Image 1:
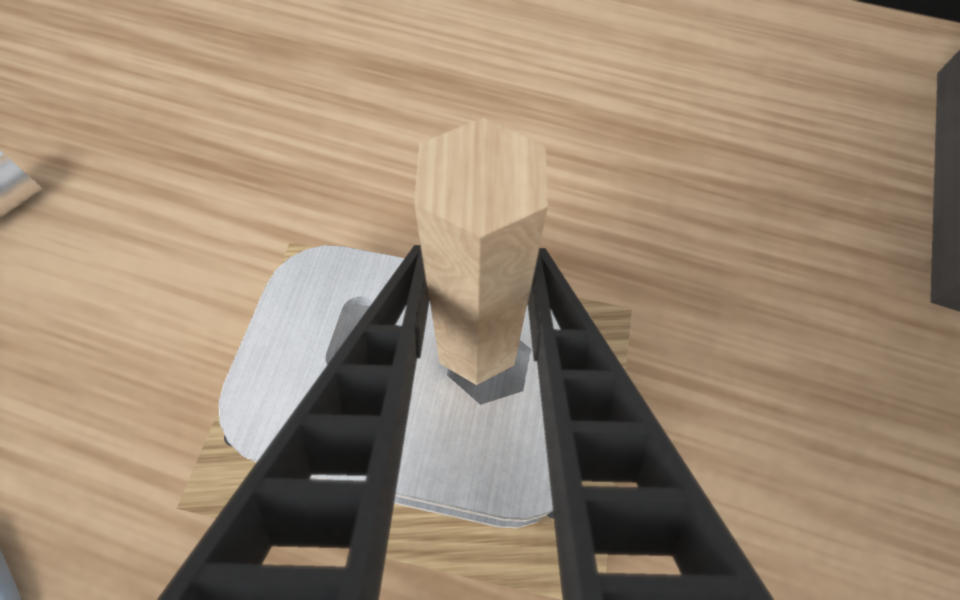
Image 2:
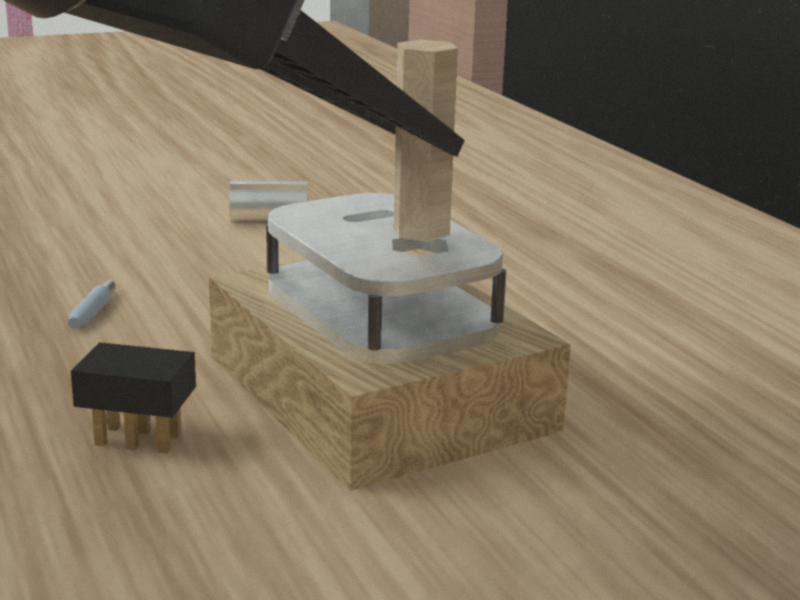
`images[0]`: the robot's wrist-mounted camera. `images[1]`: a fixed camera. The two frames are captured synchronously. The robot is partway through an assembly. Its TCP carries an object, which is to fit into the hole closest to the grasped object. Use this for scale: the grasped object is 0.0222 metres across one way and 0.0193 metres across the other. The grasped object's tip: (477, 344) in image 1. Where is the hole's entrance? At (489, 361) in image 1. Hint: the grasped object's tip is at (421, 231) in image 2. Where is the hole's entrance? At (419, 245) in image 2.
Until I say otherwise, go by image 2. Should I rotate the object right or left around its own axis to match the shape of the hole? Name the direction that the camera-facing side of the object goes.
left
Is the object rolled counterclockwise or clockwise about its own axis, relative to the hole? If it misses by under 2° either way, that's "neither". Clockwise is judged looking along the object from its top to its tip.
counterclockwise
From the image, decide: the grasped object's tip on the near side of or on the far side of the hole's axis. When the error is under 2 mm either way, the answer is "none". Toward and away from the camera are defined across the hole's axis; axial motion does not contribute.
far side
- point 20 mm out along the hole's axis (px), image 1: (492, 333)
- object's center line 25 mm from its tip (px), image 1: (478, 302)
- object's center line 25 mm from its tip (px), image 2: (423, 166)
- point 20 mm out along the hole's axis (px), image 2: (421, 193)
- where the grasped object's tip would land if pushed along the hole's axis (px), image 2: (421, 240)
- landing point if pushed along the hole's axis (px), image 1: (477, 349)
